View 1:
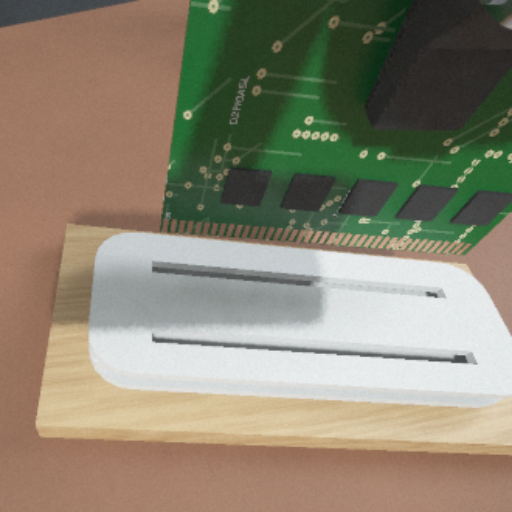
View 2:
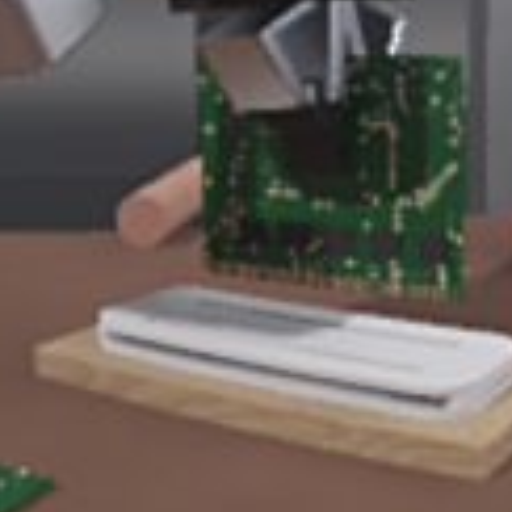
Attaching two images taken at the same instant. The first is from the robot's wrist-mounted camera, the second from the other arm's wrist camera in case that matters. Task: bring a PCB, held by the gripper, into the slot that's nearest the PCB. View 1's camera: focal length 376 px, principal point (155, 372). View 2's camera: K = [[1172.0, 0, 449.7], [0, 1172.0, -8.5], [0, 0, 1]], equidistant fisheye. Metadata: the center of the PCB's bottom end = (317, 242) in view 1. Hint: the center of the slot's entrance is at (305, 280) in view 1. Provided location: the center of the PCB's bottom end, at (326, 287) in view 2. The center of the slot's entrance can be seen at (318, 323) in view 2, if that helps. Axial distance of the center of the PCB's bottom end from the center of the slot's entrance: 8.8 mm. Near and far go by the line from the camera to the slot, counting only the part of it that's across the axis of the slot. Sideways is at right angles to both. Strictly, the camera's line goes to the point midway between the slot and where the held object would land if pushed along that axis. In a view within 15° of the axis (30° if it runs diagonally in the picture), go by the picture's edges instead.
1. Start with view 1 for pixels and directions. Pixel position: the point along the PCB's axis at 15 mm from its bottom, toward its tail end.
(348, 188)

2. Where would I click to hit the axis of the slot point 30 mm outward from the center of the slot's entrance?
(375, 178)

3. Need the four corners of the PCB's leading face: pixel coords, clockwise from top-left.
(167, 228), (455, 251), (457, 255), (167, 232)

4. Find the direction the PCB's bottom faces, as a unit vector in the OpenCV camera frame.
[-0.10, 0.49, 0.87]

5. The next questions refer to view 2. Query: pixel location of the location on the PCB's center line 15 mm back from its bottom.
(325, 234)

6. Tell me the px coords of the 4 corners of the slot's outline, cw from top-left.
(190, 302), (198, 298), (463, 343), (456, 347)

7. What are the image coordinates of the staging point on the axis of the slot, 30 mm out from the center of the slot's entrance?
(317, 215)

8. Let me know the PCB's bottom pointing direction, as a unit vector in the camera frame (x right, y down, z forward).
[0.01, 1.00, -0.01]

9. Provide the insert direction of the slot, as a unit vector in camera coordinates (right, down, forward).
[-0.01, 1.00, 0.02]

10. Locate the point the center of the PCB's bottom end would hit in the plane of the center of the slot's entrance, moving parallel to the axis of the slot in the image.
(327, 318)

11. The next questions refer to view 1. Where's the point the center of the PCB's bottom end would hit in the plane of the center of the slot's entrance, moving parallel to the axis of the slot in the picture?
(301, 266)

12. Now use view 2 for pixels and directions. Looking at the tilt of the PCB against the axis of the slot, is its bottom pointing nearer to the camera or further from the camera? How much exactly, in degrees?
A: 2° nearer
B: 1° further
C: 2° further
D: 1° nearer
A

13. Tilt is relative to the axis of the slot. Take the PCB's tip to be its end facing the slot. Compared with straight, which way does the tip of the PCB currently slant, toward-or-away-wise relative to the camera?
Toward the camera

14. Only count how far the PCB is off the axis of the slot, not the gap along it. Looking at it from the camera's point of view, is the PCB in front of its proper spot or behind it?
behind

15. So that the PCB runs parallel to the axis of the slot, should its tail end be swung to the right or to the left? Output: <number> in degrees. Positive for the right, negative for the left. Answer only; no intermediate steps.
1

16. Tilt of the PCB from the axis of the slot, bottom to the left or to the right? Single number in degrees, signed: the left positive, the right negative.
-1

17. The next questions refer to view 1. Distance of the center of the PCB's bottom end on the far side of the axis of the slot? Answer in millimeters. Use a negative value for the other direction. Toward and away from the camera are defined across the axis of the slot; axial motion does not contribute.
4.0

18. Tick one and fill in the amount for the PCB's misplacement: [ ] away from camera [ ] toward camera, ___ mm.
Away from camera, 4.0 mm
